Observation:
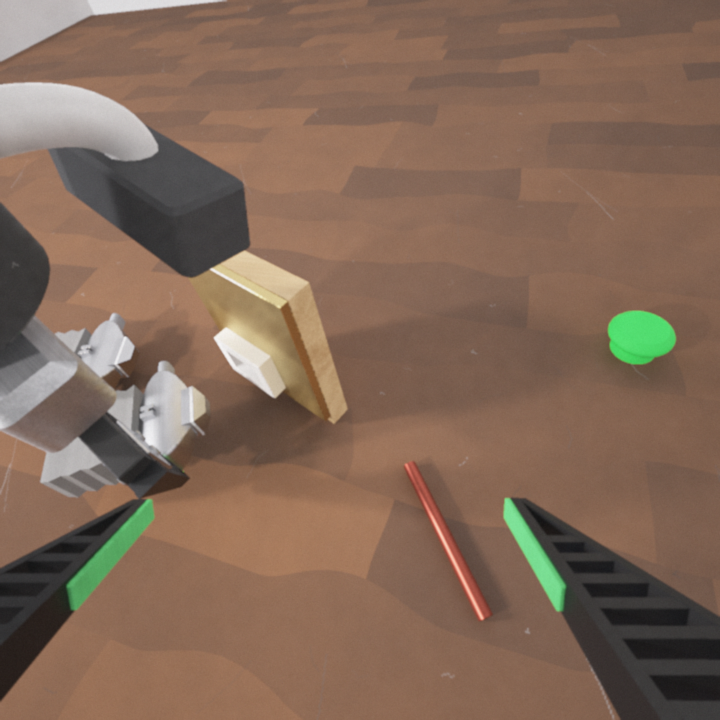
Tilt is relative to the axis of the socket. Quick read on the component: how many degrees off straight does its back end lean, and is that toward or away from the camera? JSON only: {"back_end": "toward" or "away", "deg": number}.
{"back_end": "away", "deg": 25}
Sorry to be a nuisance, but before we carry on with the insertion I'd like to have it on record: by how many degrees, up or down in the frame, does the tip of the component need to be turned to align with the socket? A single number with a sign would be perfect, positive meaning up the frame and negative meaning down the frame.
+25°
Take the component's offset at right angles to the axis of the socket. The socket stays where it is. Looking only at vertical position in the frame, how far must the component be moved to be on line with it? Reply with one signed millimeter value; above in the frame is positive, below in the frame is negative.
+1.9 mm
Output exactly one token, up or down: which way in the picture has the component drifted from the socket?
down
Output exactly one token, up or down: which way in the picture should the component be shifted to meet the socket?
up
